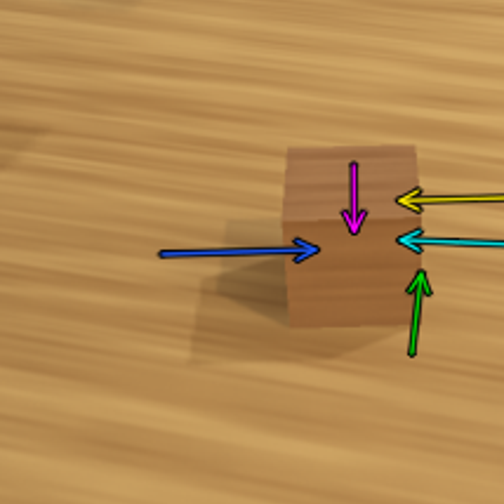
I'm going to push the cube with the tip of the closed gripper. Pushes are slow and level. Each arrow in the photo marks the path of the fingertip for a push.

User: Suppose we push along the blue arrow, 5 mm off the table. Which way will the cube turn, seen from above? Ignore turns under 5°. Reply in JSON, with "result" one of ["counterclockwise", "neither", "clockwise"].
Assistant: {"result": "clockwise"}
